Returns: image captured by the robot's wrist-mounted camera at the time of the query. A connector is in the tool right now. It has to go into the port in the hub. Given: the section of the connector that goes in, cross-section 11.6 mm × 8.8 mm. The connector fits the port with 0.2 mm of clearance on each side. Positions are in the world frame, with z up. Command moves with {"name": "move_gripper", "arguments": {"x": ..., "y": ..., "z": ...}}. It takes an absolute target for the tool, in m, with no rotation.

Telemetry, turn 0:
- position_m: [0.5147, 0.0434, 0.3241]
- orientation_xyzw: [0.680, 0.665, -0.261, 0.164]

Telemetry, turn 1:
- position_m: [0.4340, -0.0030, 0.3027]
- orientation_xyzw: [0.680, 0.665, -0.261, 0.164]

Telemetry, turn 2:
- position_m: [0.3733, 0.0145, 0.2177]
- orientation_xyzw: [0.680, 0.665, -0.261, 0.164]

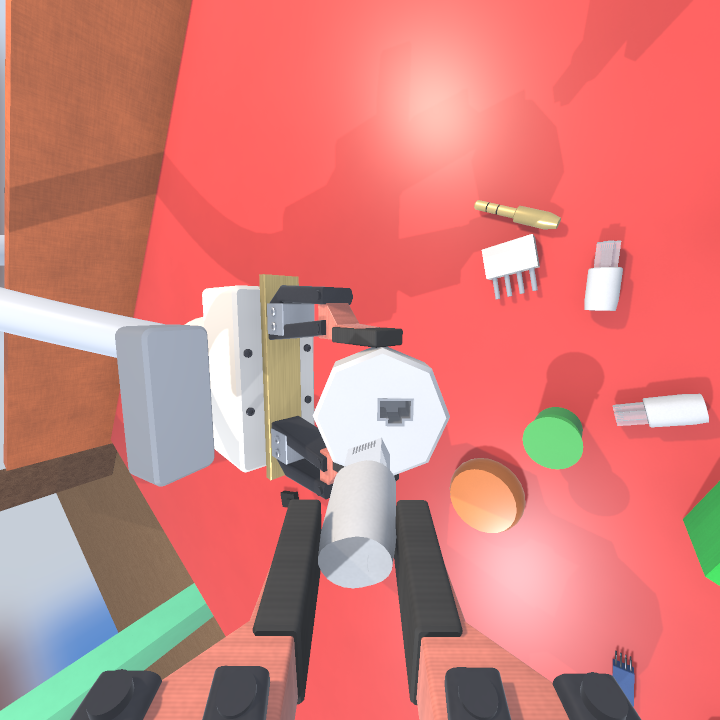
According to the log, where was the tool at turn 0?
[0.5147, 0.0434, 0.3241]

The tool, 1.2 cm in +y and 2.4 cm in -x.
{"name": "move_gripper", "arguments": {"x": 0.3493, "y": 0.0265, "z": 0.2177}}
